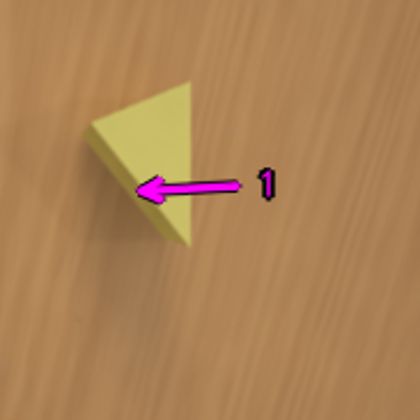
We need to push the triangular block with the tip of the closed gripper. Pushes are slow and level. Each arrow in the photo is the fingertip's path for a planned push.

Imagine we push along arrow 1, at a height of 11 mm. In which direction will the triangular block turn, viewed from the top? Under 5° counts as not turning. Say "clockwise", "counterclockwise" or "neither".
clockwise
